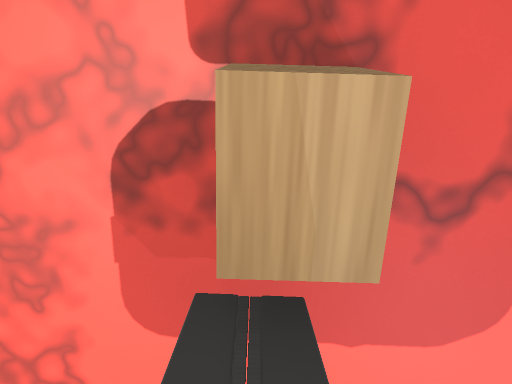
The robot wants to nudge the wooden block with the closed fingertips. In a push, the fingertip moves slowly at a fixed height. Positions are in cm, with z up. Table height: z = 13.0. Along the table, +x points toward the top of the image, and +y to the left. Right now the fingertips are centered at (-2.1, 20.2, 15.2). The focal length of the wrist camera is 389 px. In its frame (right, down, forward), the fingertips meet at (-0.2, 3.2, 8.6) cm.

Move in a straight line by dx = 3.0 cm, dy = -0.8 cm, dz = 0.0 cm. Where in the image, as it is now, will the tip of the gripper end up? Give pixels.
(287, 209)

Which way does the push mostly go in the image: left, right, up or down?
up

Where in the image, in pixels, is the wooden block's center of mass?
(295, 158)

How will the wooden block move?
It slides along with almost no turn.
